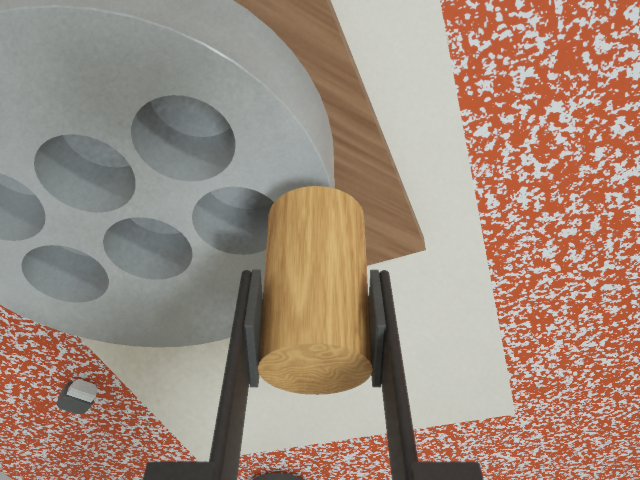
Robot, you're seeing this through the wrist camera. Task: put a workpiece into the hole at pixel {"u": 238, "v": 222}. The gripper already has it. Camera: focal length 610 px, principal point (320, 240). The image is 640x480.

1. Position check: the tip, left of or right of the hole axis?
Right
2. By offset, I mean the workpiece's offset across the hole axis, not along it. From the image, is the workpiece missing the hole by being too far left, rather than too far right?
No
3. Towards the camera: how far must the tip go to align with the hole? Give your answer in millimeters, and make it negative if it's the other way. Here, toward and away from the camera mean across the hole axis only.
-17.4
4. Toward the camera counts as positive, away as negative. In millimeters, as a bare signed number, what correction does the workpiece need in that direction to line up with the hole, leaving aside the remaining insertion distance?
-17.4
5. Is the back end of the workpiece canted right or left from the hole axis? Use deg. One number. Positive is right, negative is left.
+1
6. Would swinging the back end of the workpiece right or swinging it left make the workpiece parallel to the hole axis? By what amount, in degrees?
Left, 1°
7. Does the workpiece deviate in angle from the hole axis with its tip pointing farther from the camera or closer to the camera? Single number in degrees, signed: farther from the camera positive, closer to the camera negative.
-8
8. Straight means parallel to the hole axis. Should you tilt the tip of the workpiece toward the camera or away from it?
away
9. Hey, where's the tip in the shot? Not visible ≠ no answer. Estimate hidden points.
(316, 218)
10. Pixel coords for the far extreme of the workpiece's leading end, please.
(311, 247)
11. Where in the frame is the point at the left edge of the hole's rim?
(192, 218)
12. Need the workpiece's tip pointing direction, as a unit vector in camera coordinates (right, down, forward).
[0.00, -0.79, 0.62]
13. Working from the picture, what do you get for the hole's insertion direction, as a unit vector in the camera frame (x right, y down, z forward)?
[0.01, -0.69, 0.72]
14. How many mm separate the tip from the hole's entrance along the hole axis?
13.6 mm
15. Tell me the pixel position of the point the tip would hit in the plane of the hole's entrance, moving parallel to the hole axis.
(316, 192)
